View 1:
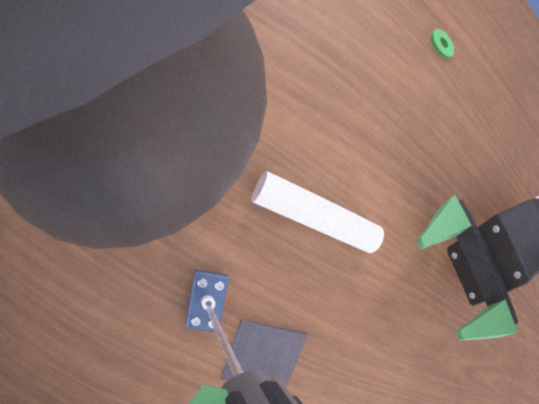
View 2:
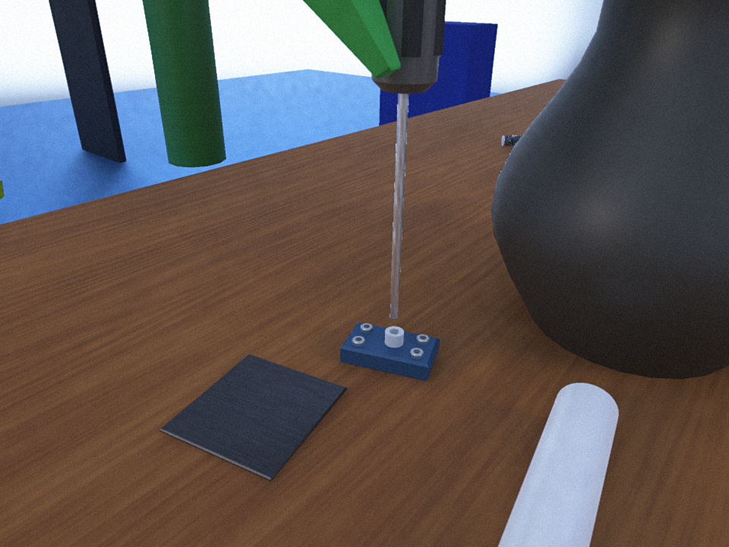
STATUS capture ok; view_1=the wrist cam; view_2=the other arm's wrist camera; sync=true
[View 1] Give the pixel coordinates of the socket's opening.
[208, 304]
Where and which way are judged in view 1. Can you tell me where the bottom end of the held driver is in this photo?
[209, 308]
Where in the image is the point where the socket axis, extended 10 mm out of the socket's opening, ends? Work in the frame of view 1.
[211, 309]
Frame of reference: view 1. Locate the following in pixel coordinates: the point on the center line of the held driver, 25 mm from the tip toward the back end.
[216, 326]
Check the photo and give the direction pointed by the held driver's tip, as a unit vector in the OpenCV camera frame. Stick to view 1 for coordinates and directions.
[-0.32, 0.01, 0.95]
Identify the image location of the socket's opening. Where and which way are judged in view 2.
[394, 331]
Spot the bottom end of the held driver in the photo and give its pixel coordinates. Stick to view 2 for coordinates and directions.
[393, 317]
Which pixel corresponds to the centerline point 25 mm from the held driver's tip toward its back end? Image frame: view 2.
[396, 255]
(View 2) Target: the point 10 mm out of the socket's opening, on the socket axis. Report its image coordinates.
[395, 308]
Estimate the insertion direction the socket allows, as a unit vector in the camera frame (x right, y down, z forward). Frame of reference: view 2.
[-0.02, 0.89, 0.46]
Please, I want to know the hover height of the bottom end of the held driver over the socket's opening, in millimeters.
5.8 mm
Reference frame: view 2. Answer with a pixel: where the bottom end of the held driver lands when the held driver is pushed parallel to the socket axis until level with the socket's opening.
[393, 330]
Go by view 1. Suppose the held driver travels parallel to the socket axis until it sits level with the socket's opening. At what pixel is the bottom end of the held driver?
[208, 305]
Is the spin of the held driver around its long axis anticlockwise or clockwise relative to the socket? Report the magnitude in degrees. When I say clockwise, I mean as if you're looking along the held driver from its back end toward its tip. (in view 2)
Hard to tell from this view: probably between 46° clockwise and 6° clockwise. I'd look again from closer, or from another side.
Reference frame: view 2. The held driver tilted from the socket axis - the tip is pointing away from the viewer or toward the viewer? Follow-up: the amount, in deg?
Away, 1°
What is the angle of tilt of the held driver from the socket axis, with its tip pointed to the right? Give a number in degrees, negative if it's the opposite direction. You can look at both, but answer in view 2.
0
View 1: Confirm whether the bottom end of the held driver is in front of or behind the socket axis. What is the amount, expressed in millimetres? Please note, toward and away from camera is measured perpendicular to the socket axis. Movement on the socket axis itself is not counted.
Behind, 0.4 mm
